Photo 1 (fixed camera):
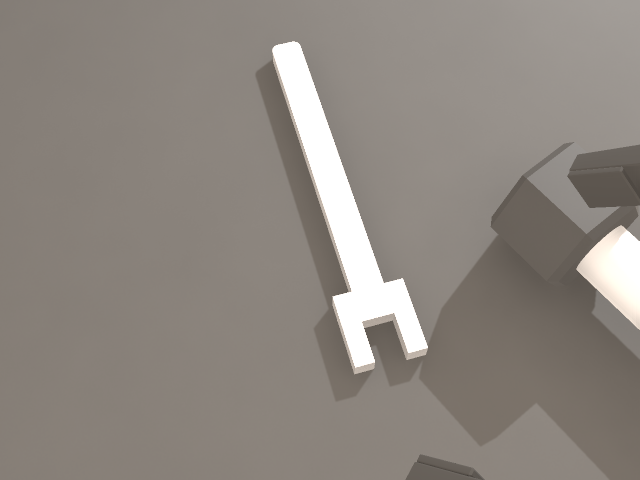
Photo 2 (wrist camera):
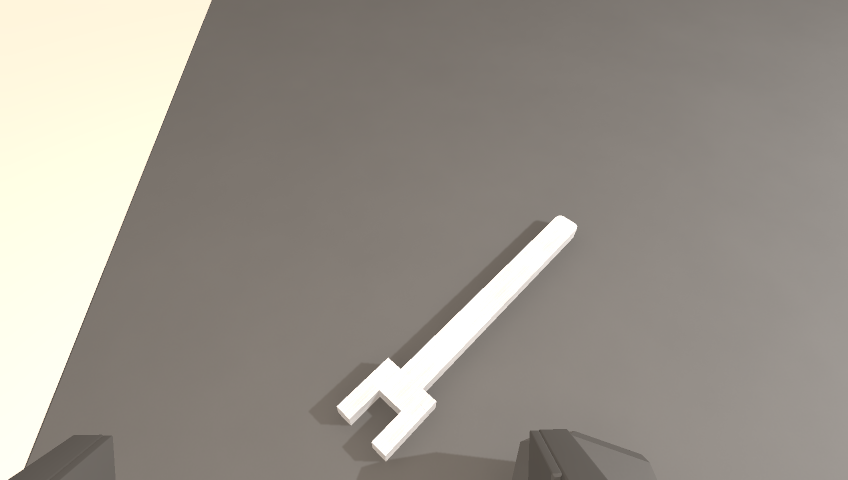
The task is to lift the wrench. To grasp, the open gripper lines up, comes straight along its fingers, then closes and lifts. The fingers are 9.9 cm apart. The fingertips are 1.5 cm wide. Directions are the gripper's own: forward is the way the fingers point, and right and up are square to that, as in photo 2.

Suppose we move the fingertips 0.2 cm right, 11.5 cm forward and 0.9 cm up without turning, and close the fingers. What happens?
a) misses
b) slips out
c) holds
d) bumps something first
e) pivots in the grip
d

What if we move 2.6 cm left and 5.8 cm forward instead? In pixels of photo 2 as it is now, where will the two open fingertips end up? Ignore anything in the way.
[135, 374] and [417, 372]

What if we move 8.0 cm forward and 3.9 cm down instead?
[235, 445] and [478, 442]

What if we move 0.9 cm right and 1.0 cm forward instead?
[171, 442] and [551, 437]

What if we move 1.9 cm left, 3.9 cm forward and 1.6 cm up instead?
[125, 346] and [441, 344]

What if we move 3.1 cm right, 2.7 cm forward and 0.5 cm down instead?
[276, 429] and [606, 425]

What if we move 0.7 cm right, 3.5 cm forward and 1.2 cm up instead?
[202, 365] and [524, 362]
